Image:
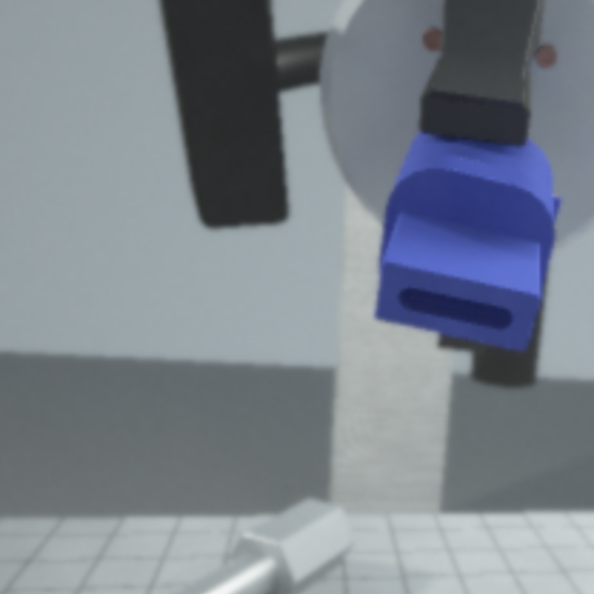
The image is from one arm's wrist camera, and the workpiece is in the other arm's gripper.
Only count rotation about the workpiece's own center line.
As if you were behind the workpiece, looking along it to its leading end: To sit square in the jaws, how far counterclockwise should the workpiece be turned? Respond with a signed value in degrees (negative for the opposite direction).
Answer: -6

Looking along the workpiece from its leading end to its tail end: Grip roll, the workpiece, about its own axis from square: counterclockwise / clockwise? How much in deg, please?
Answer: 6 deg clockwise

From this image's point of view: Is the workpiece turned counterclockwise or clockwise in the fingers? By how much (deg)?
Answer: 6 deg clockwise

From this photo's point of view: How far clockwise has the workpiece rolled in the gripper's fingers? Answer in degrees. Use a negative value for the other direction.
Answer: 6
